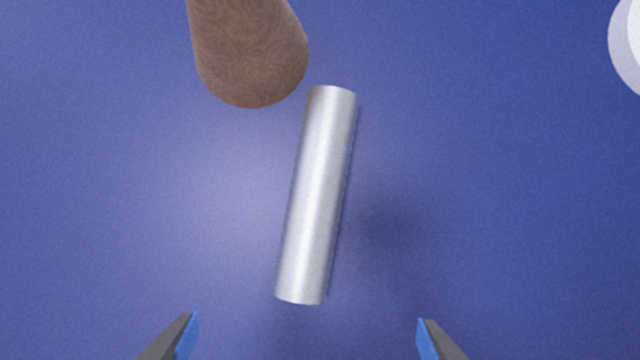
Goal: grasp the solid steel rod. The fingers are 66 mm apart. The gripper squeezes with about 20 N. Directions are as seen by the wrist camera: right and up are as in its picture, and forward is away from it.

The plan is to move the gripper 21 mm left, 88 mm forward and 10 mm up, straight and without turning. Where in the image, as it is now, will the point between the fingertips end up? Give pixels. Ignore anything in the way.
[272, 245]

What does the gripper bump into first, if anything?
Nothing

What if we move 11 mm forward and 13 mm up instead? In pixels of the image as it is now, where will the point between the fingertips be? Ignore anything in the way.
[309, 276]

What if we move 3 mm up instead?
[308, 316]

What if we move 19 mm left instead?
[244, 326]

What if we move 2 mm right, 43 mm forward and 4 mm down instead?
[316, 298]
